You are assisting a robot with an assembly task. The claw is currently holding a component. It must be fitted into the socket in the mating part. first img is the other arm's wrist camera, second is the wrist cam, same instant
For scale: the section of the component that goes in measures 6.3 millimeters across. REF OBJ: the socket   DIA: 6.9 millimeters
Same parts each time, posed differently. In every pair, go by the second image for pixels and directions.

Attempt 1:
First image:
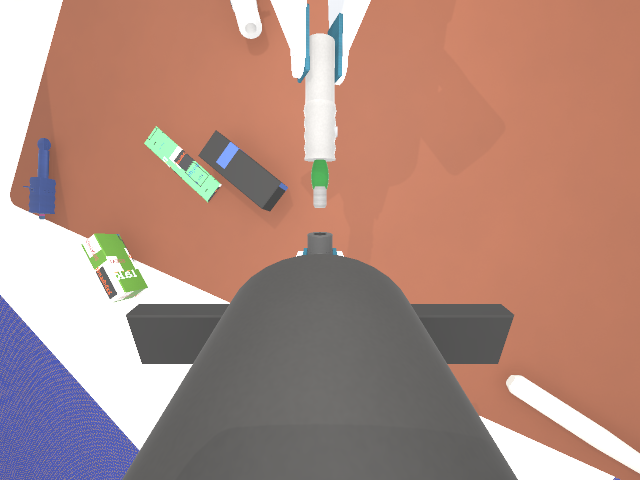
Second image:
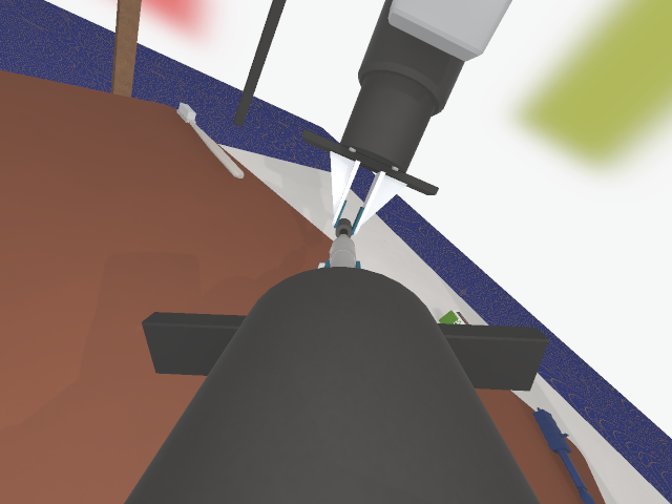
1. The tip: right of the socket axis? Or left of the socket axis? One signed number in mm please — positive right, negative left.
0.0

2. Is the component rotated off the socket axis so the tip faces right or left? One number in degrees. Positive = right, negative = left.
0

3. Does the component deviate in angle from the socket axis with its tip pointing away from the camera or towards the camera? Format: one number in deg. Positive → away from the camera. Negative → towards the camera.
0

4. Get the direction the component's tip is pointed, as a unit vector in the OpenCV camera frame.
[0.04, -0.33, 0.94]

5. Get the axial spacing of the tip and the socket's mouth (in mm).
13.1 mm

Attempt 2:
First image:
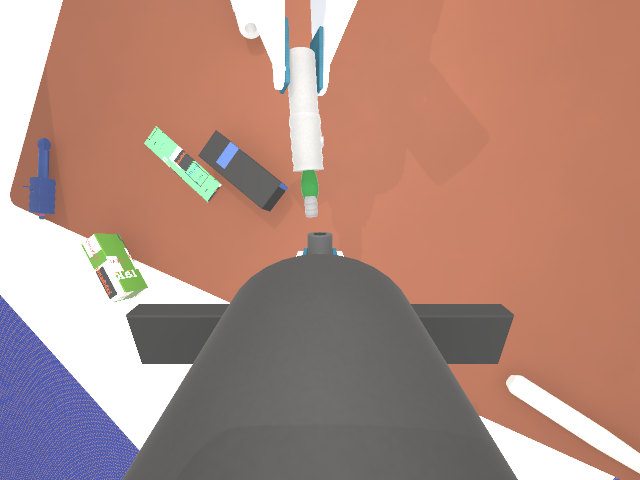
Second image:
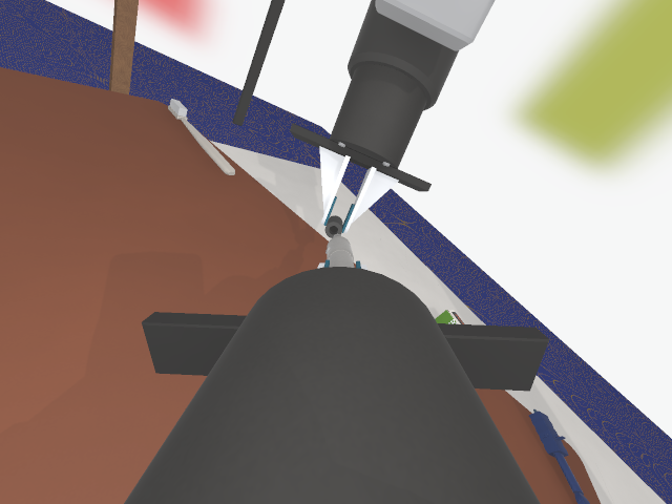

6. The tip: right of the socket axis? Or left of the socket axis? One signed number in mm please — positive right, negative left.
3.5

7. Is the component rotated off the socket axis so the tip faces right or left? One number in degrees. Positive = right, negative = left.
-4

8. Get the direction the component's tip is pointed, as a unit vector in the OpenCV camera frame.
[-0.03, -0.33, 0.94]

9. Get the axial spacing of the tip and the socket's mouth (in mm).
8.5 mm
